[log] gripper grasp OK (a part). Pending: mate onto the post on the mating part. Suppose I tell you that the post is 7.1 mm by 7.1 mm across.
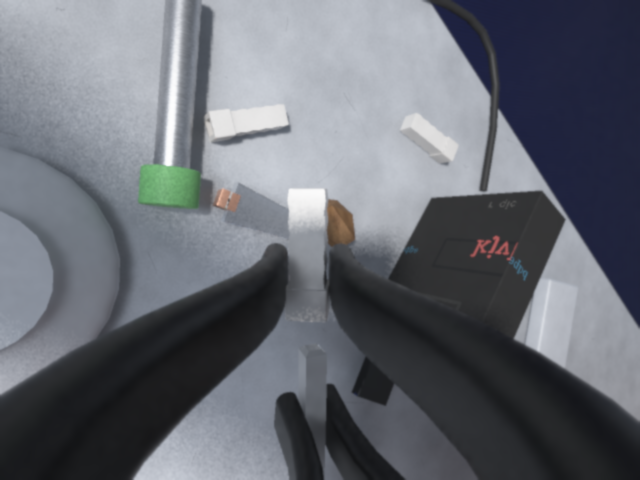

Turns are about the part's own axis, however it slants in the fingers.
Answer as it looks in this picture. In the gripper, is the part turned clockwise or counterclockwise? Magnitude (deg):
clockwise, 7°

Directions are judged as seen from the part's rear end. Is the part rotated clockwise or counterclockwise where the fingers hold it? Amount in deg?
clockwise, 7°
